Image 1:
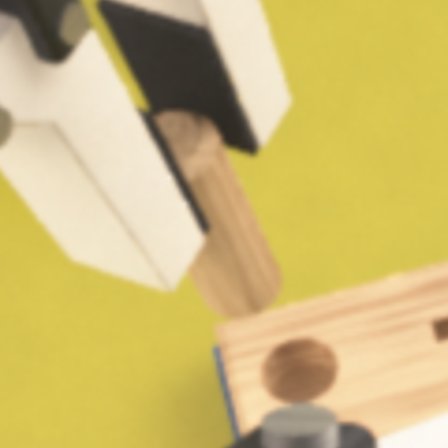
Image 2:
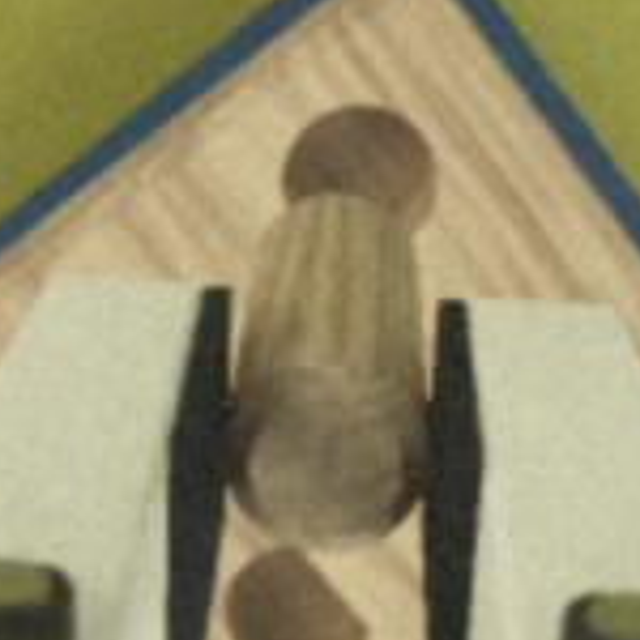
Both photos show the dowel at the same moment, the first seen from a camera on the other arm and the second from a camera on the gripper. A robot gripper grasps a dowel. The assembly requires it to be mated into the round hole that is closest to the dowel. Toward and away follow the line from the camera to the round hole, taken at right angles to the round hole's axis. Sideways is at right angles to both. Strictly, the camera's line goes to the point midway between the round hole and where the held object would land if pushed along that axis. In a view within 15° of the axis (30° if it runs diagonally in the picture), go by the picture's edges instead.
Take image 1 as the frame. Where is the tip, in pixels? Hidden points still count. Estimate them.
(245, 290)
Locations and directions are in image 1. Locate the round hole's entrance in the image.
(299, 370)
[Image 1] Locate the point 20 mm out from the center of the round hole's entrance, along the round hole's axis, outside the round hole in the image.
(274, 310)
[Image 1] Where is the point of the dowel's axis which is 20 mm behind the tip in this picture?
(209, 220)
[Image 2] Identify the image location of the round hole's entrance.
(360, 182)
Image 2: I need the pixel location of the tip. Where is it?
(336, 269)
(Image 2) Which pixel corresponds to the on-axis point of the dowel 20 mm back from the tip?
(331, 358)
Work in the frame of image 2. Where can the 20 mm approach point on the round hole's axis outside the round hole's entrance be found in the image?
(369, 248)
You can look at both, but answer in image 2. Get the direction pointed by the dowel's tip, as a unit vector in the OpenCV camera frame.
[0.01, -0.43, 0.90]
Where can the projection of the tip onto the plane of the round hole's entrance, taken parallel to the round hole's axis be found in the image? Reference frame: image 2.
(326, 167)
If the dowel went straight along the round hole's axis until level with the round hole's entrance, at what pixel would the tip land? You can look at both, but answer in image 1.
(285, 382)
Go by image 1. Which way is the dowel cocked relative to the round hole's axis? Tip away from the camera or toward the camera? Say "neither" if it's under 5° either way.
neither
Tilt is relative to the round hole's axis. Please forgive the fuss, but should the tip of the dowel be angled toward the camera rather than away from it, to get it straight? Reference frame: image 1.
Yes
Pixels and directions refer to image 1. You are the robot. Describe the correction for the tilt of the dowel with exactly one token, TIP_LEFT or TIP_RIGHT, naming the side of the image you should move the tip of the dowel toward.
TIP_LEFT
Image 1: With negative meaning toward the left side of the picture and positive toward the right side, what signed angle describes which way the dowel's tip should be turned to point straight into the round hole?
-2°
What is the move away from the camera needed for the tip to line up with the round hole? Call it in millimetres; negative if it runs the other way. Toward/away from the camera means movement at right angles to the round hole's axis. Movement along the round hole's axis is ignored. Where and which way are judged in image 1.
+1.2
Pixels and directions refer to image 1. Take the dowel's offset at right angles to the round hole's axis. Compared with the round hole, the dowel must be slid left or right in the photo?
Right
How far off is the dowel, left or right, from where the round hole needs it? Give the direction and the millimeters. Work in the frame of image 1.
3.1 mm left
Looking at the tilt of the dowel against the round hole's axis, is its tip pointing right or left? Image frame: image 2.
Right
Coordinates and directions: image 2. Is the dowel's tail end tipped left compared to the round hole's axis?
Yes
